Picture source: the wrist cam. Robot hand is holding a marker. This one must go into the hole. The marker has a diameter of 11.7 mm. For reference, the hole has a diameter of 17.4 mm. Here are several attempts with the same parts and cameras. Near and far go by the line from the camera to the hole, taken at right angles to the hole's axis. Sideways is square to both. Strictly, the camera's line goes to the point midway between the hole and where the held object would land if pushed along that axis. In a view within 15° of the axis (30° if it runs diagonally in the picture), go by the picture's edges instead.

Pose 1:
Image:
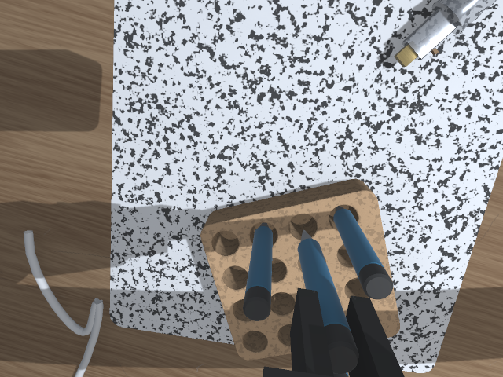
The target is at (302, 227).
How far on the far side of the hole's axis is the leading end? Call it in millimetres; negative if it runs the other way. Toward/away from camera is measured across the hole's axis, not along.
-2.6

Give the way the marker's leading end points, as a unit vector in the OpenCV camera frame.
[0.04, -0.25, 0.97]

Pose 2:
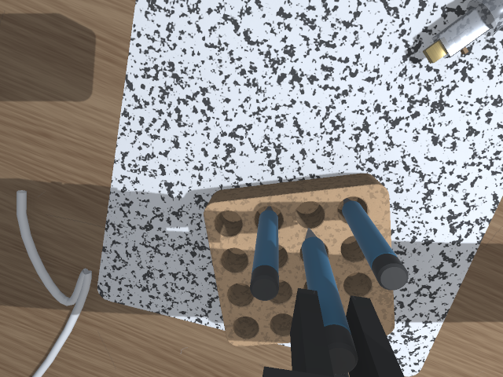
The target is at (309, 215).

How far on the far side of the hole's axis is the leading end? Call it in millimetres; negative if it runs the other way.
+4.4

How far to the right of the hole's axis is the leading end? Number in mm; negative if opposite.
-2.5

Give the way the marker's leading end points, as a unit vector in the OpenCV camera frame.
[0.07, -0.27, 0.96]

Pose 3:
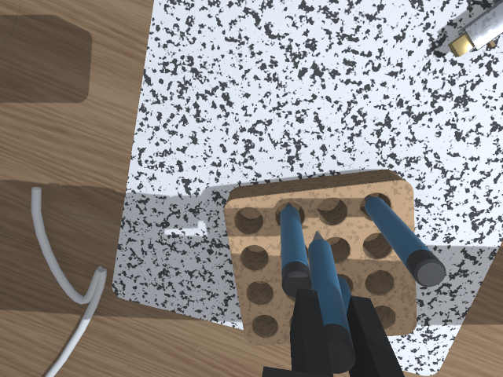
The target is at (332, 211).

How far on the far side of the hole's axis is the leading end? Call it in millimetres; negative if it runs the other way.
+5.8

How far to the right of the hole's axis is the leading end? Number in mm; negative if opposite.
-12.1

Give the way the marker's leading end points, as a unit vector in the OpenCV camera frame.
[0.13, -0.25, 0.96]

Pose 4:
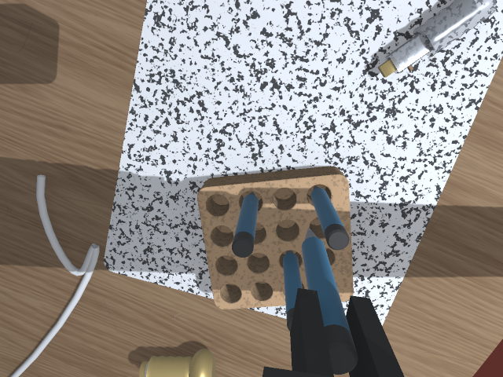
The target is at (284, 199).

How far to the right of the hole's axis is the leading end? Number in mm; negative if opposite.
+11.8

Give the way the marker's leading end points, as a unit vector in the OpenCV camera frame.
[0.07, -0.27, 0.96]

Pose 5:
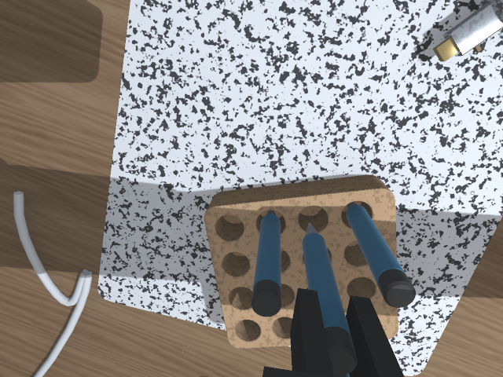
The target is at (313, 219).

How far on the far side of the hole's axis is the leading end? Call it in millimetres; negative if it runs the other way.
+0.4

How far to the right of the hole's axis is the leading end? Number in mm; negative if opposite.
-2.5

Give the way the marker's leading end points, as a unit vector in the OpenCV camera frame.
[0.08, -0.31, 0.95]

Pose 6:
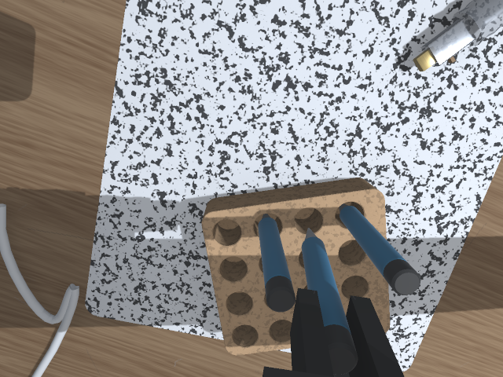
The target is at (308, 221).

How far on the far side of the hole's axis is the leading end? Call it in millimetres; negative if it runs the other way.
+0.1

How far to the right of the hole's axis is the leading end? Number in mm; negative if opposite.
-1.8

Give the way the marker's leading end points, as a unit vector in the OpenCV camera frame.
[0.07, -0.27, 0.96]

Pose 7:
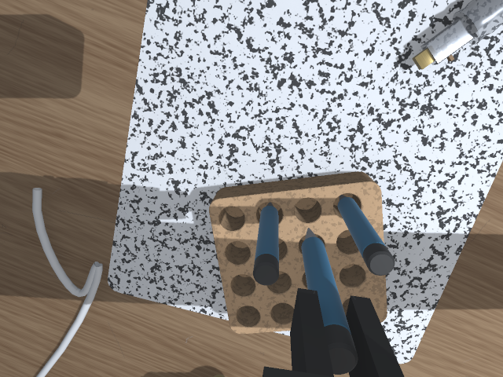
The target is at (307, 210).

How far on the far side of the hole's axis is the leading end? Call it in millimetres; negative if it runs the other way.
+1.8

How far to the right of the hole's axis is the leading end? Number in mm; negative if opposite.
-2.1

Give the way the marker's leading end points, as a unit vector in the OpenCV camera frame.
[0.07, -0.27, 0.96]

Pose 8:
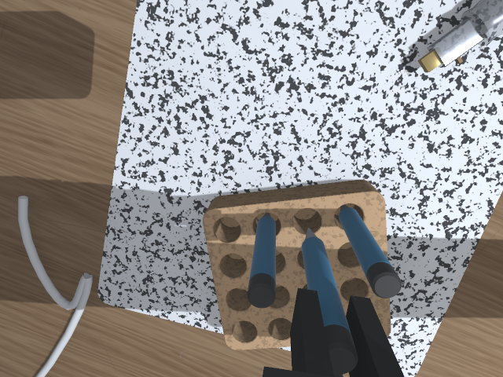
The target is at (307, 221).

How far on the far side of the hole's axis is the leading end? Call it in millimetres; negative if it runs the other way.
0.0

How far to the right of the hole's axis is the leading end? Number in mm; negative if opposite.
0.0

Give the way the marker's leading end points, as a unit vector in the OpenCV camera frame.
[0.07, -0.27, 0.96]
